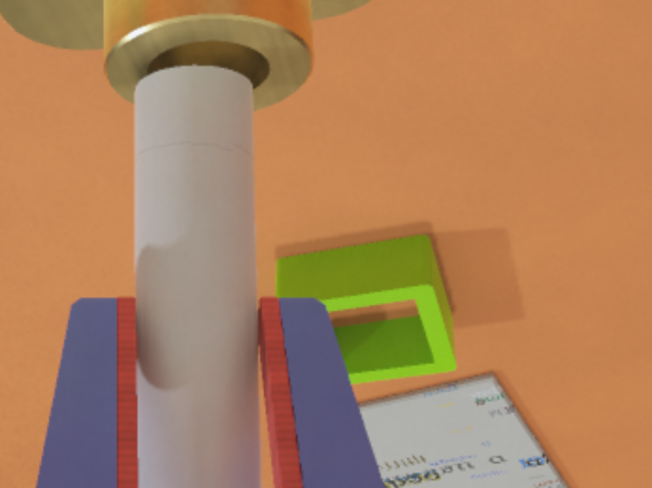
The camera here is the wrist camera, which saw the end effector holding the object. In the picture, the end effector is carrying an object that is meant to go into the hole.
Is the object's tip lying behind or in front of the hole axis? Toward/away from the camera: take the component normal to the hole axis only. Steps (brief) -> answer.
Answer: Leading end at (193, 90), hole at (208, 72)
Gap along the axis ≈ 1.7 mm
Pushed straight in, it lands at (193, 79)
Its miss has a component of 6.7 px away from the viewer
Scale that way ≈ 3.75 px/mm
Offset = 6.7 / 3.75 = 1.8 mm
Final answer: Behind
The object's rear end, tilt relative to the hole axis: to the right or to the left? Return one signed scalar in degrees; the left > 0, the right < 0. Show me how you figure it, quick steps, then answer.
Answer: Leading end at (193, 90)
30 mm back along its center line: (196, 316)
If it were straight, that would be at (197, 312)
The difference has a component of 1.6 px to the left
At about 8.13 px/mm, that's 1.6 / 8.13 = 0.2 mm
Its rear end leans asin(0.2 / 30) = 0° that way
Final answer: 0
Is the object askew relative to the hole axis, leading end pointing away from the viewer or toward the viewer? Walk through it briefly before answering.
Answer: Leading end at (193, 90)
30 mm back along its center line: (196, 316)
If it were straight, that would be at (197, 312)
The difference has a component of 4.6 px away from the viewer
At about 2.44 px/mm, that's 4.6 / 2.44 = 1.9 mm
Its rear end leans asin(1.9 / 30) = 4° that way, so its leading end points toward the viewer
Final answer: Toward
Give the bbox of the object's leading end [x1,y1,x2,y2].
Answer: [135, 65, 252, 113]
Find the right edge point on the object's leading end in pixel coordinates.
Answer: (252, 89)
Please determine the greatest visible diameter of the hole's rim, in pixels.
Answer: 123 px
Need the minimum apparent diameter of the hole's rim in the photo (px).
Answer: 59 px
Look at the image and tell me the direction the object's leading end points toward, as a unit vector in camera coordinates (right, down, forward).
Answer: [0.00, -0.98, 0.22]
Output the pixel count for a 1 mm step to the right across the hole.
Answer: 7.8
